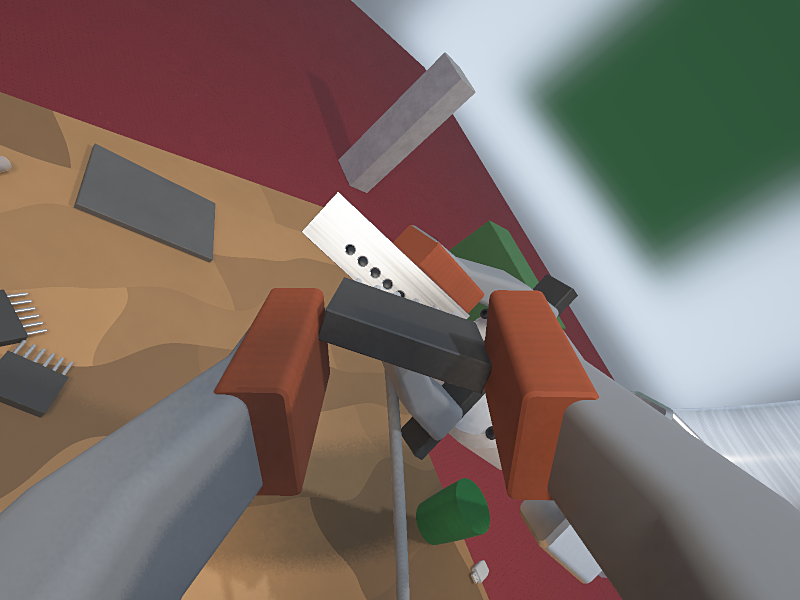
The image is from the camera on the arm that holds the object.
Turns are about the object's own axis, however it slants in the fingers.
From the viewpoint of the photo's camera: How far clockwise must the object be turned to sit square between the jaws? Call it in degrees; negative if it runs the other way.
-19
